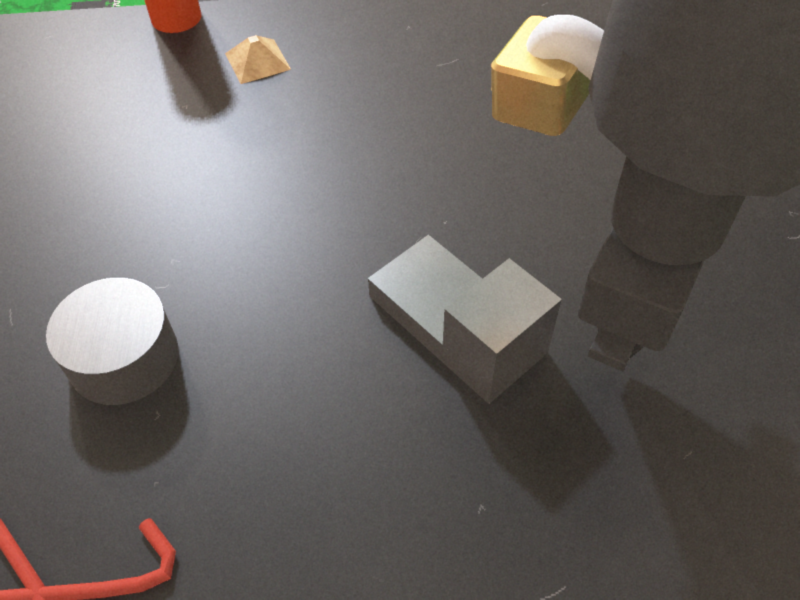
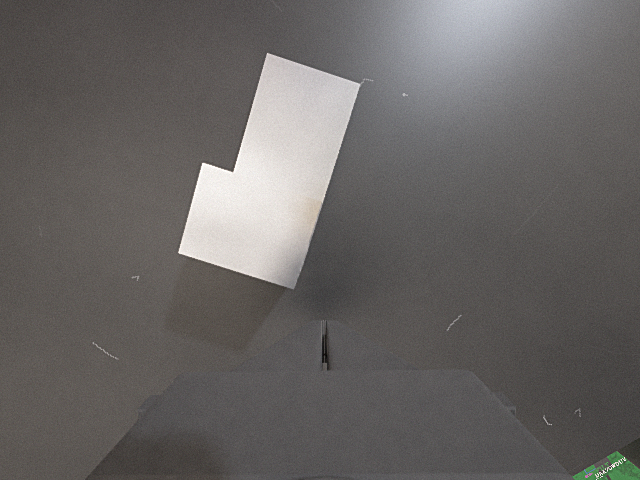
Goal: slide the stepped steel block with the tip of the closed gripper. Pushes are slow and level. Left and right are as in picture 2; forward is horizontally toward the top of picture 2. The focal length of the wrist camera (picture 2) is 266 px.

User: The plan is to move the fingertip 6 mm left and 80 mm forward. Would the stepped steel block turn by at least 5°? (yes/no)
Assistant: yes

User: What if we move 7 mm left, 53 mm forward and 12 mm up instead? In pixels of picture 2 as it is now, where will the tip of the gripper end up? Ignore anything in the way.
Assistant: (305, 213)
